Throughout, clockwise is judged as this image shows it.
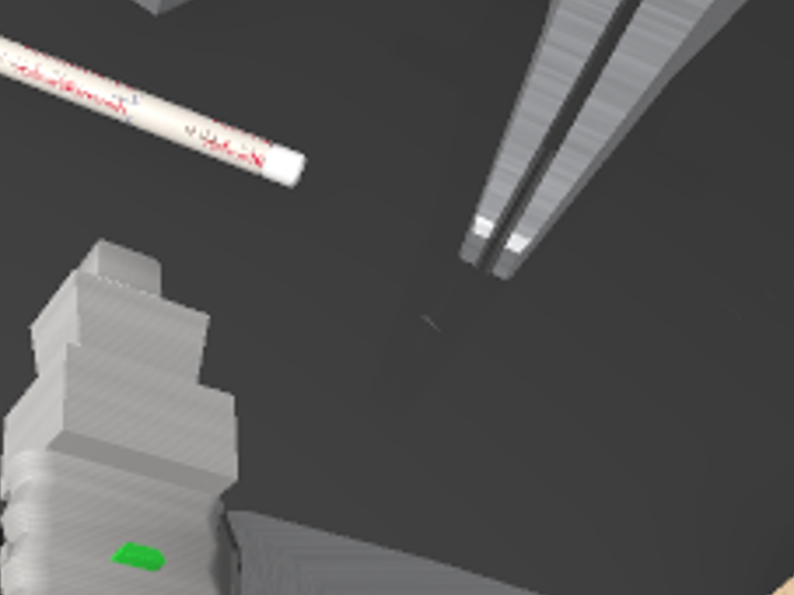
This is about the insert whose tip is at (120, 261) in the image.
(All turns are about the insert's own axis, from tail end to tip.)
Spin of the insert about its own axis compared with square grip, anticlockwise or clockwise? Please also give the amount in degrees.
28° clockwise
